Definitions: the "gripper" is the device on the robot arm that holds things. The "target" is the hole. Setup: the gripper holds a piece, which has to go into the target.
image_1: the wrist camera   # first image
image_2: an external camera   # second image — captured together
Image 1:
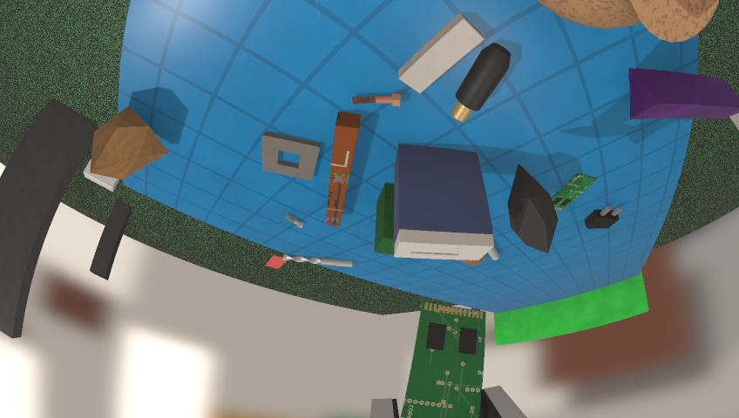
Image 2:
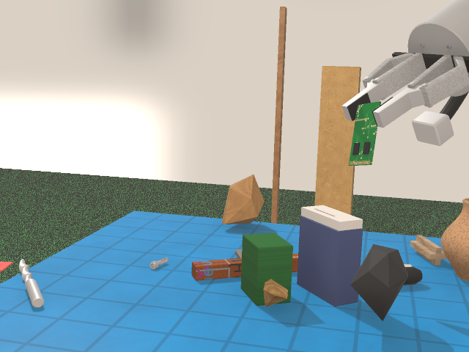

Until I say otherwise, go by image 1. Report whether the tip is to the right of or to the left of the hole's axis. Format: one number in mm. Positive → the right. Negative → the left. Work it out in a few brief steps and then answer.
Tip at (454, 307), hole at (435, 254)
Gap along the axis ≈ 40.9 mm
Pushed straight in, it lands at (449, 226)
Its miss has a component of 15.1 px to the right
Scale that way ≈ 1.75 px/mm
Offset = 15.1 / 1.75 = 8.6 mm
So: 8.6
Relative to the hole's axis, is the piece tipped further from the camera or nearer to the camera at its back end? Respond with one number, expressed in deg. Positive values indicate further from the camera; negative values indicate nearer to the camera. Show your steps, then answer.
If it were straight, the piece would be seen about 80° from end-on
It's seen about 63° from end-on
Its back end leans 80 - 63 = 17° nearer to the camera, so its tip points further from the camera
So: -17
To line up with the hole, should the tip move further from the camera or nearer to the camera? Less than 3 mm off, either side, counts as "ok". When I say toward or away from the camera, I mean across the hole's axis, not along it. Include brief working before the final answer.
Image 1: tip at (454, 307), hole at (435, 254)
Image 2: tip at (359, 165), hole at (325, 212)
Let g be the gap along the axis, d the offset away from image 1's camera, and s the offset to the right in image 1
s ≈ 8.6 mm
In image 1 it looks 24.6 mm out along the axis: 0.93 g + 0.36 d - 0.01 s = 24.6
In image 2 it looks 29.4 mm across the axis (right is positive): -0.59 d + 0.81 s = 29.4
Solving: g = 41.3 mm, d = -38.0 mm
So: further
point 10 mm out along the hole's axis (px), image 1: (436, 269)
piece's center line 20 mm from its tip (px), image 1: (450, 349)
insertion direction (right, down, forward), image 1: [0.06, -0.86, 0.50]
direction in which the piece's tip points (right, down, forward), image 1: [0.23, -0.68, 0.70]
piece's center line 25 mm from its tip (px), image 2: (363, 139)
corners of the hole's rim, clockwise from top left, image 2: (314, 208), (316, 208), (336, 216), (334, 216)
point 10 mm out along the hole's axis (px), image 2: (325, 201)
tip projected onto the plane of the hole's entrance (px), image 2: (357, 208)
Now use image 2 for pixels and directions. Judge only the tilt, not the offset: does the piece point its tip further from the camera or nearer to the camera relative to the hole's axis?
nearer
